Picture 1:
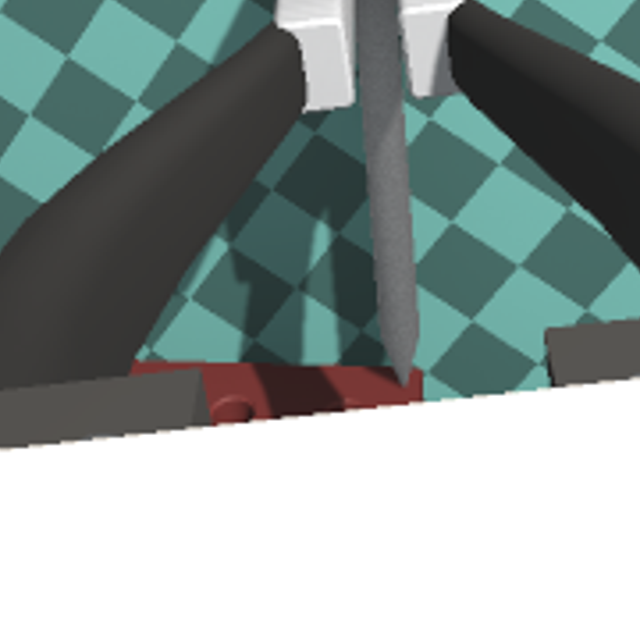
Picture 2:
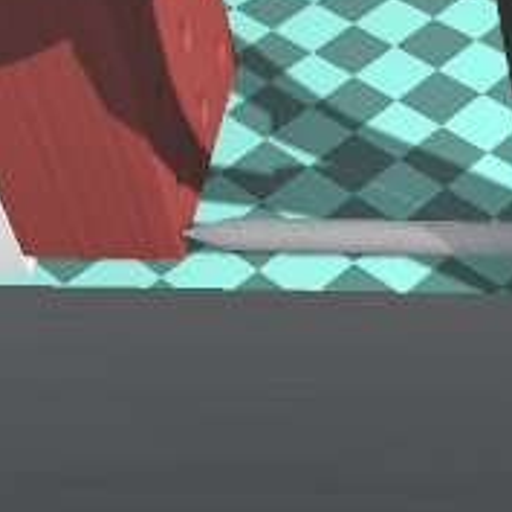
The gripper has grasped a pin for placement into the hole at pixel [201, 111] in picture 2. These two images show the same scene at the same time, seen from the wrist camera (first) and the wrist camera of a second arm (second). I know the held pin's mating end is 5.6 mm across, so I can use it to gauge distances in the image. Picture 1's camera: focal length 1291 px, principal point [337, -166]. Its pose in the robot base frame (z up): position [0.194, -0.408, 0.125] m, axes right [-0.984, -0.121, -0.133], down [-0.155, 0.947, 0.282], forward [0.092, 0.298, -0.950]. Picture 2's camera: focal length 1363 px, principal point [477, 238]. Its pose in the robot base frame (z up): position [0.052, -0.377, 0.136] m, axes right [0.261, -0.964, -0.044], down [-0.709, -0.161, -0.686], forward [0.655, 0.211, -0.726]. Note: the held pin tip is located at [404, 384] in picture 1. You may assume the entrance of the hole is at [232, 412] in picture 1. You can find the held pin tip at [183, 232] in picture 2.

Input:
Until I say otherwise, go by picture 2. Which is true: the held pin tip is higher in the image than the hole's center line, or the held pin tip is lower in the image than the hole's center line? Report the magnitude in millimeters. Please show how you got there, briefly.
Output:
Leading end at [183, 232], hole at [201, 111]
Gap along the axis ≈ 0.5 mm
Pushed straight in, it lands at [179, 232]
Its miss has a component of 121.8 px toward the bottom of the picture
Scale that way ≈ 5.85 px/mm
Offset = 121.8 / 5.85 = 20.8 mm
Answer: 20.8 mm lower

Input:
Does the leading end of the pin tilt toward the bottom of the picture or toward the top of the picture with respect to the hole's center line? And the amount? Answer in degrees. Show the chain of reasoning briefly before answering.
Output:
Leading end at [183, 232]
50 mm back along its center line: [480, 239]
If it were straight, that would be at [480, 238]
The difference has a component of 1.2 px toward the bottom of the picture
At about 6.08 px/mm, that's 1.2 / 6.08 = 0.2 mm
Its rear end leans asin(0.2 / 50) = 0° that way
Answer: 0°

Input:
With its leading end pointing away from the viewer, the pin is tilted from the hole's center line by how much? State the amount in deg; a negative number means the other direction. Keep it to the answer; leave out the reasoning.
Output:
-1

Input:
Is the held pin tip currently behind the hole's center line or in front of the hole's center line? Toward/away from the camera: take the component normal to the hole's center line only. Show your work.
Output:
Picture 2: leading end at [183, 232], hole at [201, 111]
Picture 1: leading end at [404, 384], hole at [232, 412]
Let g be the gap along the axis, d the offset away from picture 2's camera, and s the offset downward in picture 2
s ≈ 20.8 mm
In picture 2 it looks -3.2 mm out along the axis: 0.96 g + 0.27 d - 0.01 s = -3.2
In picture 1 it looks 24.4 mm across the axis (right is positive): -0.49 d + 0.87 s = 24.4
Solving: g = 0.5 mm, d = -12.9 mm
Answer: In front
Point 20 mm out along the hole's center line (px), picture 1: [217, 289]
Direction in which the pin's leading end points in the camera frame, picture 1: [0.08, 0.96, 0.26]
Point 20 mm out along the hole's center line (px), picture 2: [313, 112]
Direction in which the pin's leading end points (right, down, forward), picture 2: [-1.00, -0.02, 0.07]
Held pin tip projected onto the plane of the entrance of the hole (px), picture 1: [404, 387]
